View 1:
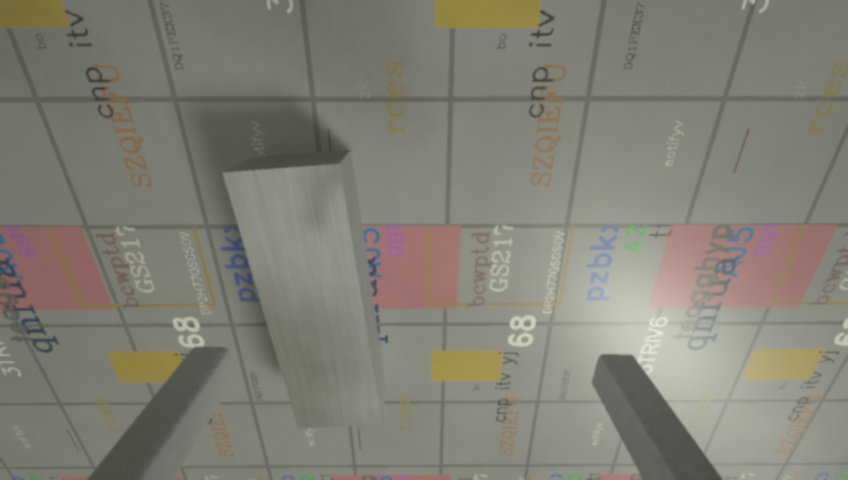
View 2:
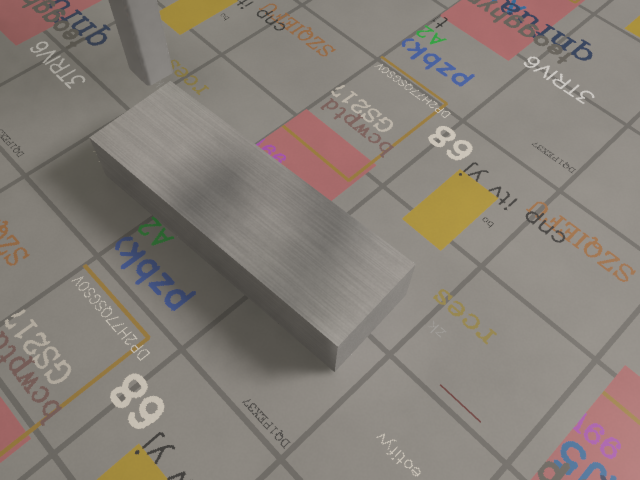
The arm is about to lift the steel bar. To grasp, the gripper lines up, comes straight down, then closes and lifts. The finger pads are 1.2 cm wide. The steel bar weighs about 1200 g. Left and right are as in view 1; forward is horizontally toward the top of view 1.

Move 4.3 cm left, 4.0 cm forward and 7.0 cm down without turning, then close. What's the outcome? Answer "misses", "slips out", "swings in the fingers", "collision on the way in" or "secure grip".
swings in the fingers
